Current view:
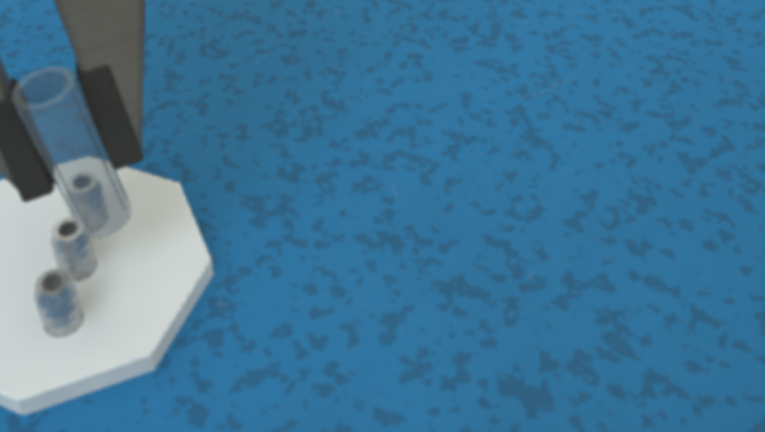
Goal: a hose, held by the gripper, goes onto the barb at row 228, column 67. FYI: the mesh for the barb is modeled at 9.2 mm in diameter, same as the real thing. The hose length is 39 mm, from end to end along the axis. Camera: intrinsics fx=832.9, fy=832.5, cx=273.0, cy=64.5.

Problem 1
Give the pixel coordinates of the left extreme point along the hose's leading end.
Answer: (77, 226)
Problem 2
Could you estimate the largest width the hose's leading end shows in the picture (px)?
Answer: 58 px
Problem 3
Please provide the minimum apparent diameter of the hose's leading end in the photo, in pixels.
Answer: 39 px
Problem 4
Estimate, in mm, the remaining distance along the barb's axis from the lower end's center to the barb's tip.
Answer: 4.1 mm
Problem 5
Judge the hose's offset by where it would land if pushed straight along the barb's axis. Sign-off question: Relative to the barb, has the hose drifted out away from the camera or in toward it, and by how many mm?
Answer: In toward the camera, 3.3 mm
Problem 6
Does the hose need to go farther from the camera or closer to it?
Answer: Farther from the camera, by 3.3 mm.
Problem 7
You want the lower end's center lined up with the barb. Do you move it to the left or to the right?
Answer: Left
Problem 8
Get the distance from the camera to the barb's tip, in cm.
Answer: 20.0 cm
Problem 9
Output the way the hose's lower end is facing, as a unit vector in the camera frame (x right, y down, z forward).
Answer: [0.18, 0.76, 0.63]
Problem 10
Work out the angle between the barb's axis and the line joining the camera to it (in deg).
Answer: 45°
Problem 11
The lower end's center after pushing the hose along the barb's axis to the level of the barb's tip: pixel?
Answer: (107, 228)
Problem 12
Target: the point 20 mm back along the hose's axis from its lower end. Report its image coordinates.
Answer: (75, 155)
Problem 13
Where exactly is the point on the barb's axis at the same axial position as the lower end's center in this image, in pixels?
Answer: (64, 216)
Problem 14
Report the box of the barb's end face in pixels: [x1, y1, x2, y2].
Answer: [52, 217, 83, 240]
